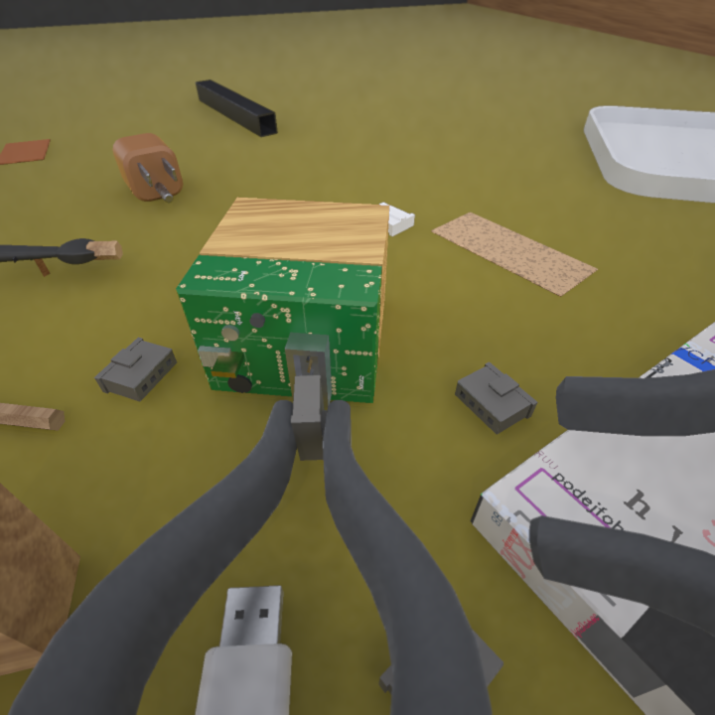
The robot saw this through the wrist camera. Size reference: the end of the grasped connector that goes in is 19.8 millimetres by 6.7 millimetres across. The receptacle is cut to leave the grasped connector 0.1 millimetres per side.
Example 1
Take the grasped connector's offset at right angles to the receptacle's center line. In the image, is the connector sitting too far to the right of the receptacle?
Yes
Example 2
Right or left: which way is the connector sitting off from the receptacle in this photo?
right
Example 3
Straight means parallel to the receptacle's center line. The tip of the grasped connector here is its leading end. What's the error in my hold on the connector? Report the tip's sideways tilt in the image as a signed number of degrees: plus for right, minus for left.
-9.8°
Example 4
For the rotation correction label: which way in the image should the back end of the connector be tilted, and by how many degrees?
Left, 9.8°
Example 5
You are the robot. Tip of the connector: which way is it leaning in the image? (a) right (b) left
b
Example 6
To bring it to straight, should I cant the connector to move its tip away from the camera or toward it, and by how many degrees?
Tip away from the camera, 5.1°
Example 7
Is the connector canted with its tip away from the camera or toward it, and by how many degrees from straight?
Tip toward the camera, 5.1°
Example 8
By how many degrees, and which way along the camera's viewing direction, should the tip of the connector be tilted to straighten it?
5.1° away from the camera
